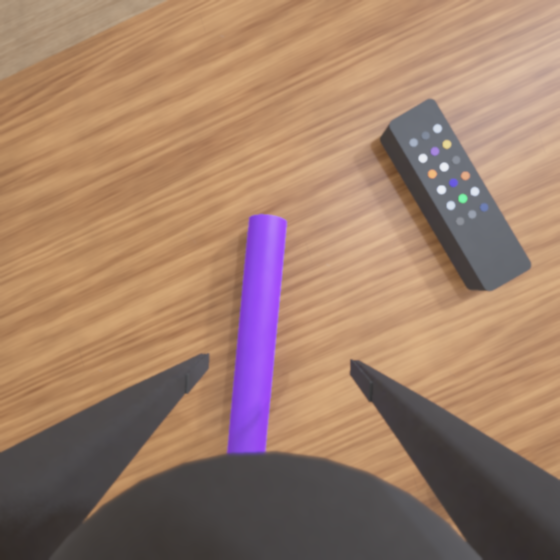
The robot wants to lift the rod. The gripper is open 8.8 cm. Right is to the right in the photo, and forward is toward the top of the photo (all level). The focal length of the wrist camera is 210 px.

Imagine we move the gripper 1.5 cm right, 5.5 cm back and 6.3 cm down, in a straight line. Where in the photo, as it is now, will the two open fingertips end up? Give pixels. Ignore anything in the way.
[248, 393] and [343, 398]

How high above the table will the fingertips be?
0.9 cm

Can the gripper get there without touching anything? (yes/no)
no

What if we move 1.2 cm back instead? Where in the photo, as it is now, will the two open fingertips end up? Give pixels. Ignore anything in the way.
[209, 379] and [349, 385]

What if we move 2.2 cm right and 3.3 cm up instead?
[231, 387] and [419, 396]

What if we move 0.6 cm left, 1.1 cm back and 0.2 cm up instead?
[198, 379] and [341, 385]
